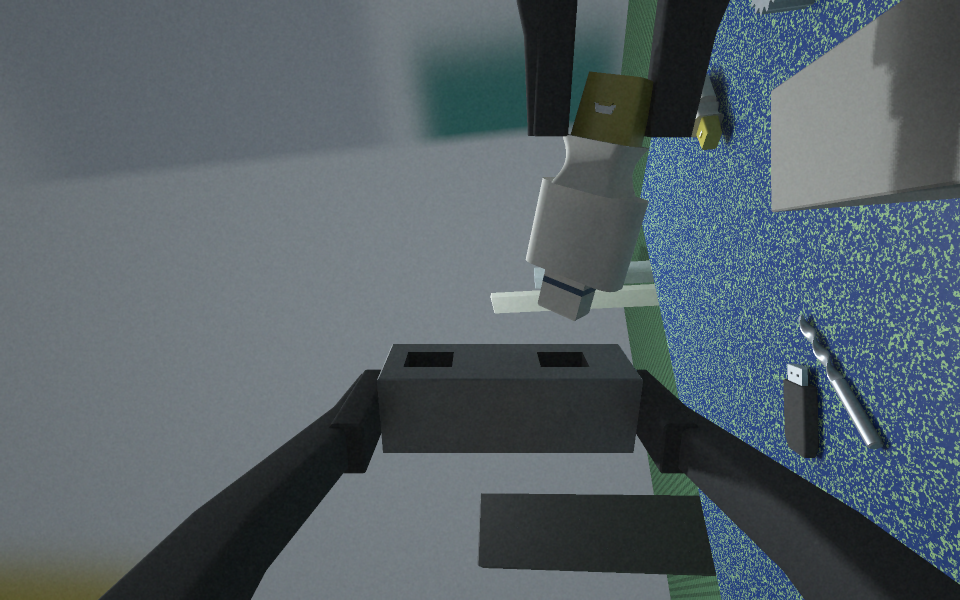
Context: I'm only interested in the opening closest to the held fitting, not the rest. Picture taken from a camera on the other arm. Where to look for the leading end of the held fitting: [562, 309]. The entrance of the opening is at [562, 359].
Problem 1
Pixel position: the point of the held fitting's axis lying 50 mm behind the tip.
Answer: [604, 145]
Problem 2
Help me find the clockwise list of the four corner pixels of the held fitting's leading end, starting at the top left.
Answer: [538, 305], [552, 299], [587, 314], [574, 321]
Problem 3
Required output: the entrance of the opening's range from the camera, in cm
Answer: 15.0 cm
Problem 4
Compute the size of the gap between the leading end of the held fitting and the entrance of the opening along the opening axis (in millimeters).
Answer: 15.9 mm
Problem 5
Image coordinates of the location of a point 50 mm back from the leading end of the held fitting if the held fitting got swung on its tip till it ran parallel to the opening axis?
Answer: [573, 142]
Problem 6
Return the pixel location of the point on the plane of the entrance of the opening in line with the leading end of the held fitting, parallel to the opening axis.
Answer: [559, 355]
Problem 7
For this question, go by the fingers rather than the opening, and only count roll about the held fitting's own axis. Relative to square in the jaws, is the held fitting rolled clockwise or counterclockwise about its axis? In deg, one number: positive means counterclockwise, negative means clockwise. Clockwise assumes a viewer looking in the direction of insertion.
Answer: -31
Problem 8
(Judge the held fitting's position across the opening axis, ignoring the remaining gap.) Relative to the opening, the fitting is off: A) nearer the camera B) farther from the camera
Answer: B
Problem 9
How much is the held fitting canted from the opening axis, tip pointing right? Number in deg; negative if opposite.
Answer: -10
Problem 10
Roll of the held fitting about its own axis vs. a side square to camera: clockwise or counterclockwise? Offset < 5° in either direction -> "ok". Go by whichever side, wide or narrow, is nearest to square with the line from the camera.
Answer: Clockwise
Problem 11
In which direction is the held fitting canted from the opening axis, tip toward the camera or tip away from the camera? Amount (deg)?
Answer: Away, 2°
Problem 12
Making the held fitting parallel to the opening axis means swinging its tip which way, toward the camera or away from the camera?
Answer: Toward
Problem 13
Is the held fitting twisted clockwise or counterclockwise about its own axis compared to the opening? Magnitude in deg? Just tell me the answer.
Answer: Clockwise, 39°
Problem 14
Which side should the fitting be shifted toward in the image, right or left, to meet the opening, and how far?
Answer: Right, 0.8 mm
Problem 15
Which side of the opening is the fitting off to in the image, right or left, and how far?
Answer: Left, 0.8 mm
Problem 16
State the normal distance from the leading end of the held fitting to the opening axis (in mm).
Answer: 2.9 mm
